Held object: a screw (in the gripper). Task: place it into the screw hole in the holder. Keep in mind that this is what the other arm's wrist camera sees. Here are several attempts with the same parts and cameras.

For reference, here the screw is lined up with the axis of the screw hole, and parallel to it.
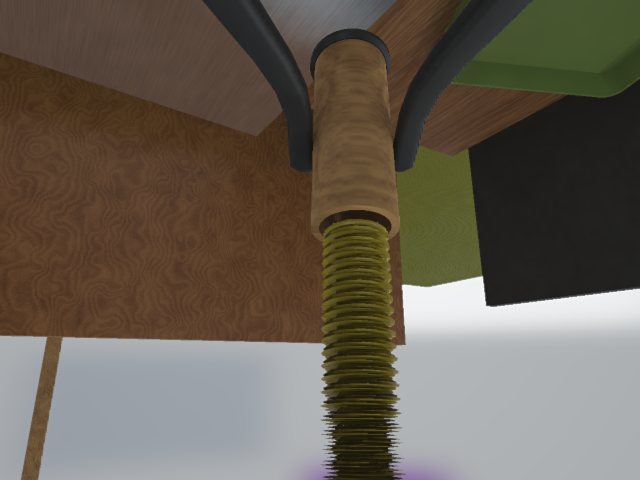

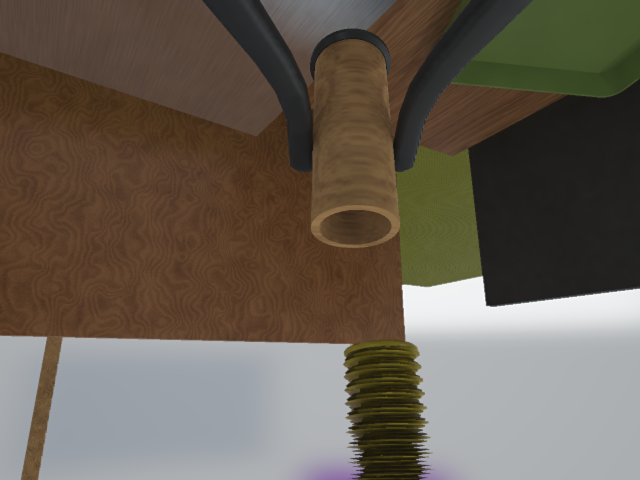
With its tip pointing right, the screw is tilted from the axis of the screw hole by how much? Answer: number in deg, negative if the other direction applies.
-2

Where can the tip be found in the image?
(380, 349)

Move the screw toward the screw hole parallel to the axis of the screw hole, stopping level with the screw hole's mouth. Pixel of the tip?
(373, 228)

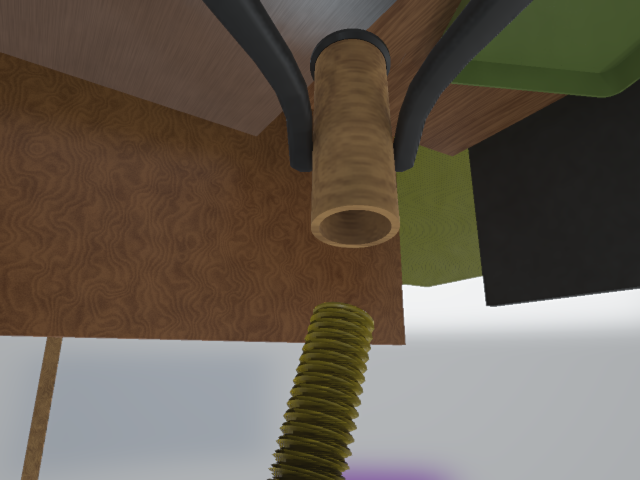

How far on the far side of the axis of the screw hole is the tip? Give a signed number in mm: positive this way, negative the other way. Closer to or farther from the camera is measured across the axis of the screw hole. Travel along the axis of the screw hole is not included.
12

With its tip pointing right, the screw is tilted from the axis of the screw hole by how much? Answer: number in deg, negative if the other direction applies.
12

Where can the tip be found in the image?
(343, 317)

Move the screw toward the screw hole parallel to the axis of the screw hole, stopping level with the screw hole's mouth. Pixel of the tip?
(342, 250)

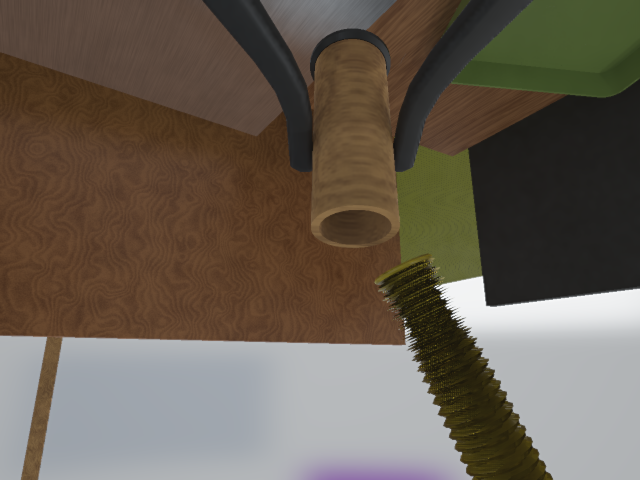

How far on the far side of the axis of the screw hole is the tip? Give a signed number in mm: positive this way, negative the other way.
7

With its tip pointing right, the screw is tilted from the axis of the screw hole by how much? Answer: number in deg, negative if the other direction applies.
-23

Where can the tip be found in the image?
(402, 267)

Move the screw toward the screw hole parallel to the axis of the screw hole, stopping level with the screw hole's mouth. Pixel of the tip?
(399, 239)

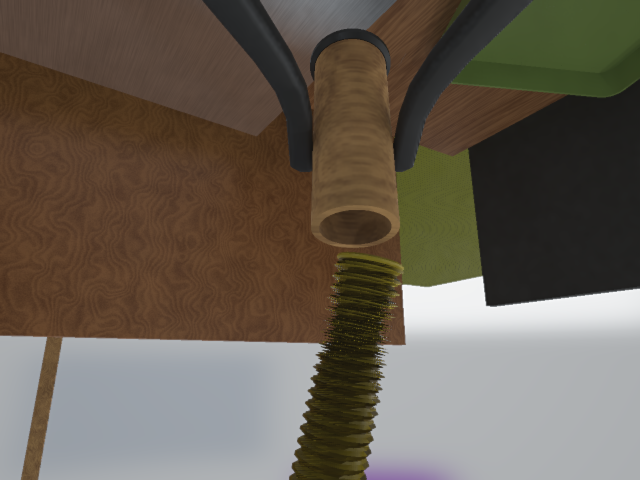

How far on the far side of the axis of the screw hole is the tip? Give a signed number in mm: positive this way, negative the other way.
-1

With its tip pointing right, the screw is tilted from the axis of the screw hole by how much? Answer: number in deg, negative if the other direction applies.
13

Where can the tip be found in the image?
(370, 260)

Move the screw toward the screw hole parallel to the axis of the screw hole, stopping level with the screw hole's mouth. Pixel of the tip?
(368, 226)

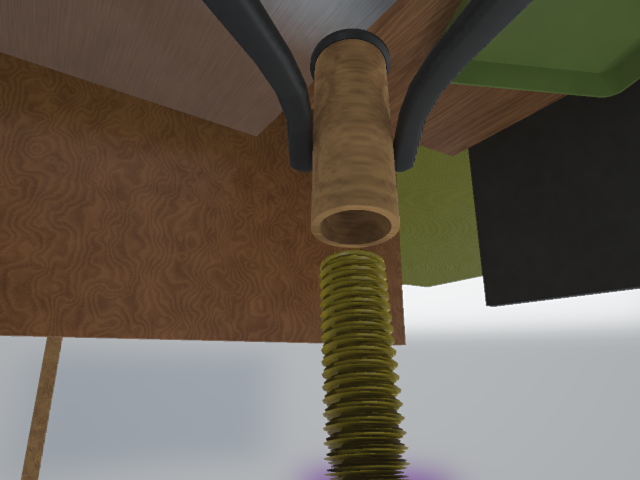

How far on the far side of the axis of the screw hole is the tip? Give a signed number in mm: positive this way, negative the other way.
3

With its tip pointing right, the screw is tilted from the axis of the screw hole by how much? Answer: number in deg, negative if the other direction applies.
-2

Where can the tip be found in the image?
(351, 265)

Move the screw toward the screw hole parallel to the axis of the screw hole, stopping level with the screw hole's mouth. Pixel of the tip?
(351, 235)

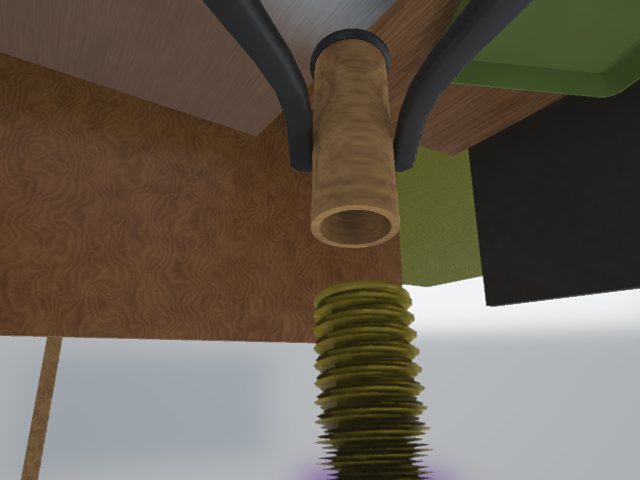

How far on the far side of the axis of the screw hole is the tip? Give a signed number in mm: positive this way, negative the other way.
-24

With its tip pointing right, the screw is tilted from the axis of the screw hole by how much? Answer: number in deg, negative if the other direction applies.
-2

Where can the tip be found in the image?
(361, 298)

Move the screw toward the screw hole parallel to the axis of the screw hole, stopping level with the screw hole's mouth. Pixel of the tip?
(356, 167)

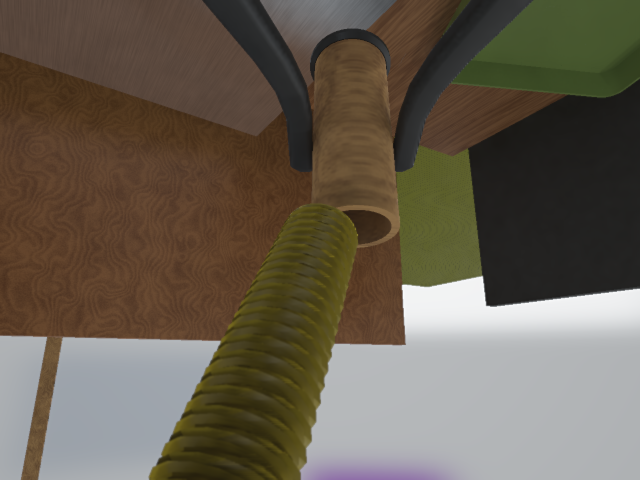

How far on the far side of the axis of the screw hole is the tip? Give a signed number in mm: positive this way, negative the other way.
-13

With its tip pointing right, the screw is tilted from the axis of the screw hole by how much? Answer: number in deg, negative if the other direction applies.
10

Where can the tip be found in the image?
(320, 235)

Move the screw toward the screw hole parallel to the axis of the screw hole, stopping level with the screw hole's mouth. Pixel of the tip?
(321, 200)
